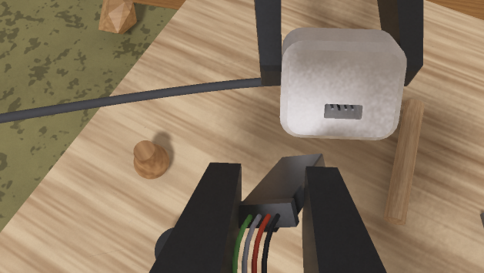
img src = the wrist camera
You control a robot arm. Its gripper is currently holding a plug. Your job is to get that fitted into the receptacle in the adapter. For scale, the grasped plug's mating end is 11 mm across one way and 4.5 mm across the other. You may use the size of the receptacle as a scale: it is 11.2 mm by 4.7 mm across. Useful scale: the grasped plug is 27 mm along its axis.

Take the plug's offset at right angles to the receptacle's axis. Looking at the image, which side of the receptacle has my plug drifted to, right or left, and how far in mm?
Left, 13 mm

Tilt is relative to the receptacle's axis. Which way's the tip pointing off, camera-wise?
Away from the camera.

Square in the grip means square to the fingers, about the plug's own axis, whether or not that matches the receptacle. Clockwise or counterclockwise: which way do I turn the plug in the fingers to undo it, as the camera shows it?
clockwise

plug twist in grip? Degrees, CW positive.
-16°

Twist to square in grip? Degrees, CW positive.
+16°

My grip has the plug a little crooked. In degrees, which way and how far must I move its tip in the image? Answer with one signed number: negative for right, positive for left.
17°

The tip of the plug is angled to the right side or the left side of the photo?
It is angled to the right side.

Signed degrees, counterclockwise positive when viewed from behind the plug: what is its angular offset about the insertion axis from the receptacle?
+17
